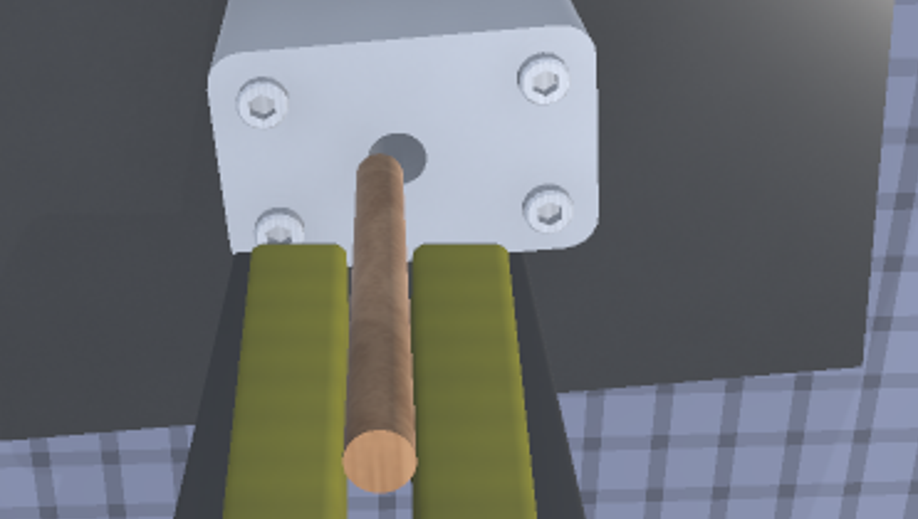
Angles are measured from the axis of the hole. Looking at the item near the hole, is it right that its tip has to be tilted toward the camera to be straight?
Yes
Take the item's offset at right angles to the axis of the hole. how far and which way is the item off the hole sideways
2.0 mm left
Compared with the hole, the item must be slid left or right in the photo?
Right
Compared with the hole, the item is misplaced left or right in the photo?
Left
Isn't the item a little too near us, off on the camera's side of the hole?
No
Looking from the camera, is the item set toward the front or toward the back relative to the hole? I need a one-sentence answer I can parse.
It is set toward the back.
